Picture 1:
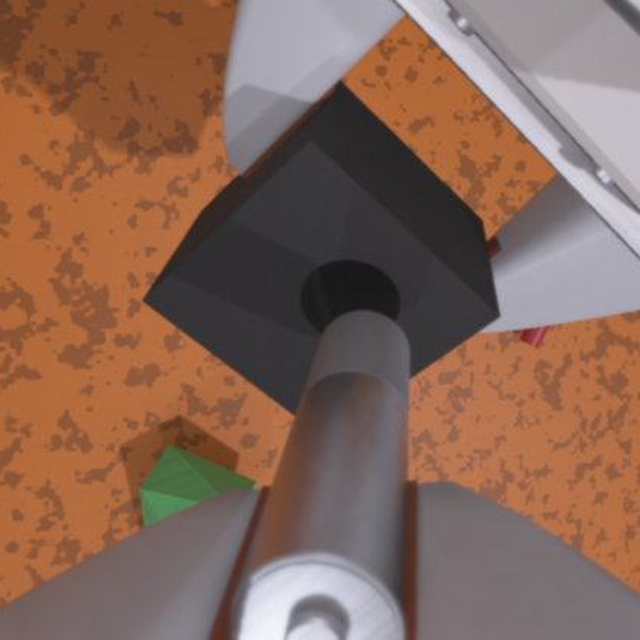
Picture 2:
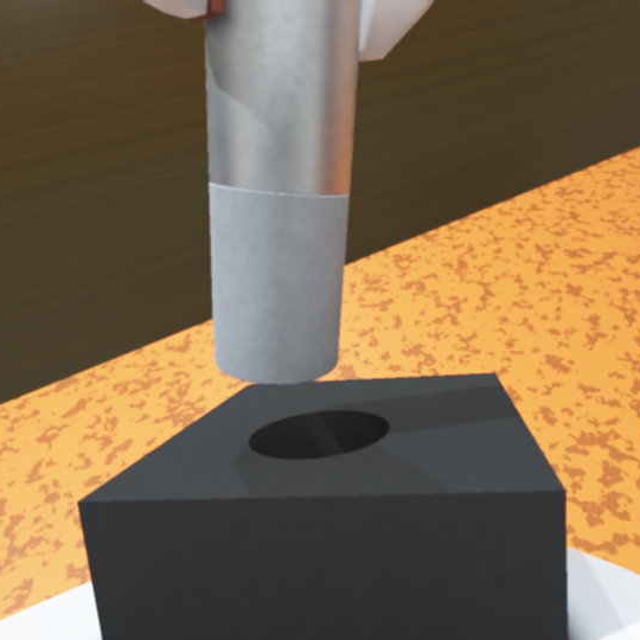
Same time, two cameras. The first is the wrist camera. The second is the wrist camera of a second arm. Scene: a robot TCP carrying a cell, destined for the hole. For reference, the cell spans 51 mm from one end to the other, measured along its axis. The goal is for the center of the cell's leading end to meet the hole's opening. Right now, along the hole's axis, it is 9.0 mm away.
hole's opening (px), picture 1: (349, 302)
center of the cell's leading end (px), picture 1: (364, 352)
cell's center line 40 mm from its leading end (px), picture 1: (332, 540)
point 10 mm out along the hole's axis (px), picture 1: (343, 341)
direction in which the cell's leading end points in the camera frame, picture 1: [0.06, -0.21, 0.98]
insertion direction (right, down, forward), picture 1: [0.07, -0.45, 0.89]
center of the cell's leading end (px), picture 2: (277, 361)
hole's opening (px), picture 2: (320, 431)
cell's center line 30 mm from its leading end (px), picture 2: (283, 78)
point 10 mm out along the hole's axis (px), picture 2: (312, 350)
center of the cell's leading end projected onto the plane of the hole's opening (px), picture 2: (285, 433)
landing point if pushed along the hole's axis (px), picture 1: (368, 317)
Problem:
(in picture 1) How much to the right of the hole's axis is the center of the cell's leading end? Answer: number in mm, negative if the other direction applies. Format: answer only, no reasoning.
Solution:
+3.4
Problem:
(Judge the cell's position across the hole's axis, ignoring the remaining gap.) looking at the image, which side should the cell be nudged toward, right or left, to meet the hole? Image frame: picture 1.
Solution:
left
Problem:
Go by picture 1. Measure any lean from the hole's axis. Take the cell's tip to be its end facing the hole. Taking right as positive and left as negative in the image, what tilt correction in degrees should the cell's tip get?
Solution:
-2°
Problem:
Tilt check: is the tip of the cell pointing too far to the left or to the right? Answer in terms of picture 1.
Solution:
right
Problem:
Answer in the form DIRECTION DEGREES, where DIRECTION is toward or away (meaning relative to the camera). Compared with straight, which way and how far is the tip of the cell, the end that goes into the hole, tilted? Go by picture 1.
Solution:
away 15
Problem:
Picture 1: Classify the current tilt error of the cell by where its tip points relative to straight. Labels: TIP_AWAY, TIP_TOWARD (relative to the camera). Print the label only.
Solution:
TIP_AWAY
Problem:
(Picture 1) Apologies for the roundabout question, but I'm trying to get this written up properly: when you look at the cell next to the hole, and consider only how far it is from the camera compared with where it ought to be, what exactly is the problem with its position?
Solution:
It's too far from the camera
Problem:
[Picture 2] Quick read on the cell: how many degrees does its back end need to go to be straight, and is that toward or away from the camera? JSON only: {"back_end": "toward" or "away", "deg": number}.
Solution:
{"back_end": "away", "deg": 13}
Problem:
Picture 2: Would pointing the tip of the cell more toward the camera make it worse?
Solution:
No
